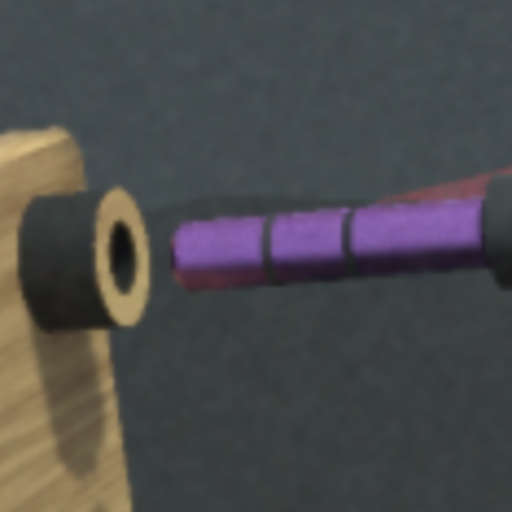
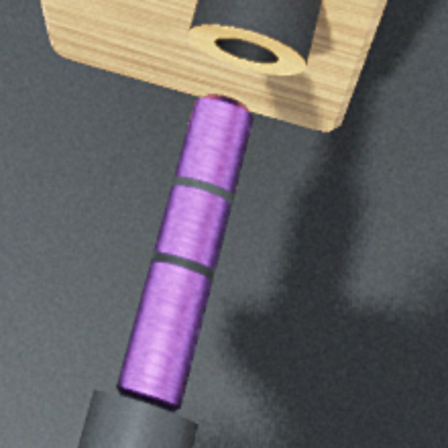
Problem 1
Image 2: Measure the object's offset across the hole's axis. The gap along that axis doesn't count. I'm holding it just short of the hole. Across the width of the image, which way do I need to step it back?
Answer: To the right.
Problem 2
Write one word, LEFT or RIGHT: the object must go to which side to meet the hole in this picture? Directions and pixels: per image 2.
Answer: RIGHT
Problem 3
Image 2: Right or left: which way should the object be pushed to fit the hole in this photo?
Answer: It should be pushed to the right.
